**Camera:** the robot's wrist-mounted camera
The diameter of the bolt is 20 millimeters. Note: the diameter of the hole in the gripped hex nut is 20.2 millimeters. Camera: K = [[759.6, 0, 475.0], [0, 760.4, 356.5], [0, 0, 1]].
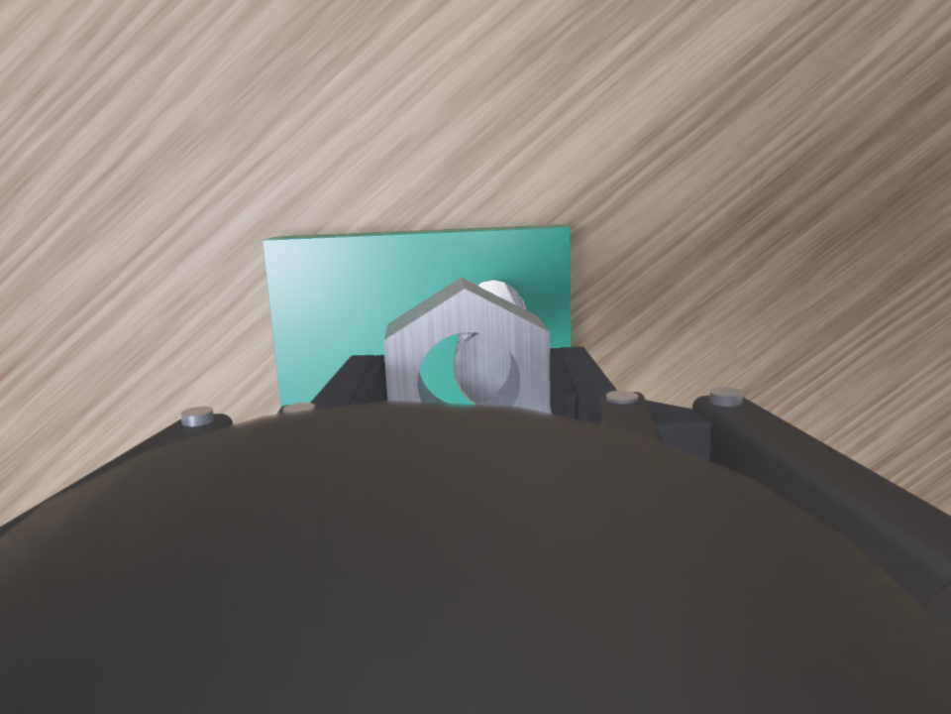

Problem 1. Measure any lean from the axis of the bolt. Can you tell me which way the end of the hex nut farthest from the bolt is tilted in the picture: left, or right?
Right
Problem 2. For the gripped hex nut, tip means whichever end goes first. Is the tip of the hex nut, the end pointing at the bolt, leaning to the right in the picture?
No
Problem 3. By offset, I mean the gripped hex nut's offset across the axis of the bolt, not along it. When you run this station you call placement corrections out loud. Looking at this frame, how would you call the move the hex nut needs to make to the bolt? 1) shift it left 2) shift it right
2
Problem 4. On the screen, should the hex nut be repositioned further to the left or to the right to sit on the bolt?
It should be repositioned further to the right.
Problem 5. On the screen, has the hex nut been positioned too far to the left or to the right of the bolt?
It has been positioned too far to the left.
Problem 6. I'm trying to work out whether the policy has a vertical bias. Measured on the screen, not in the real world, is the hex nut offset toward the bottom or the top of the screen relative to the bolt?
Top
